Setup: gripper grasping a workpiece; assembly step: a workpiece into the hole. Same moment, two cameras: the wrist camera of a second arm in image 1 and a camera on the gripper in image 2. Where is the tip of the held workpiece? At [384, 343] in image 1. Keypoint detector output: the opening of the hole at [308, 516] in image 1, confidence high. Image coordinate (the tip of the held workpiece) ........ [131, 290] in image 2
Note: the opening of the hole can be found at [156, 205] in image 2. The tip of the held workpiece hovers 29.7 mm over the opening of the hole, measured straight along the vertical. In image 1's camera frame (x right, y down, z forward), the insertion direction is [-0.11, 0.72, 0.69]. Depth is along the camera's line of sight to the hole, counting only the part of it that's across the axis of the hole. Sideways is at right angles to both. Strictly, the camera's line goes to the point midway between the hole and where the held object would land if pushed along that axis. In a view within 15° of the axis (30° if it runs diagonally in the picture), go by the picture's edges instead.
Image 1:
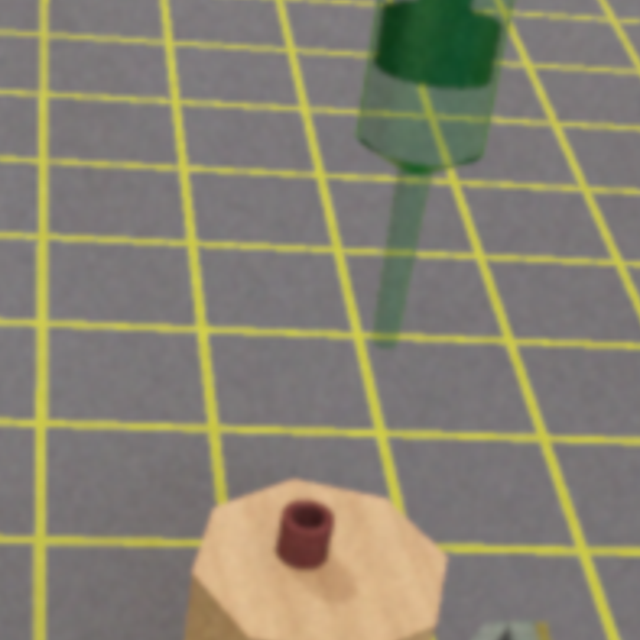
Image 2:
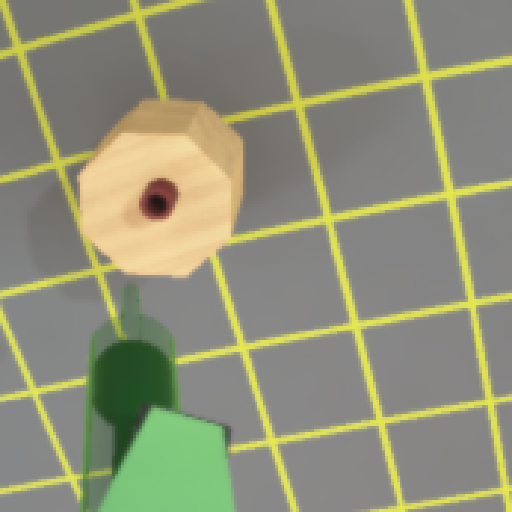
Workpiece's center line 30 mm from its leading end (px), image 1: [427, 97]
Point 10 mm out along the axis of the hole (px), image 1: [318, 459]
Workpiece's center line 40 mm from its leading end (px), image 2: [132, 398]
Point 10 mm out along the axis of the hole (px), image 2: [147, 223]
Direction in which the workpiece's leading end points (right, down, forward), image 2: [-0.16, -0.55, 0.82]
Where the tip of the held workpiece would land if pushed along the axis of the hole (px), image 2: [157, 228]
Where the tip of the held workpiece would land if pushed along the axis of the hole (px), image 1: [347, 524]
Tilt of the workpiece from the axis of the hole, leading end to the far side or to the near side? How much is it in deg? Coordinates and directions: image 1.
Near side, 11 deg
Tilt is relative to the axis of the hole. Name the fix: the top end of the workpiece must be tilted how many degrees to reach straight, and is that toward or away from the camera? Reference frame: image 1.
11 degrees toward the camera
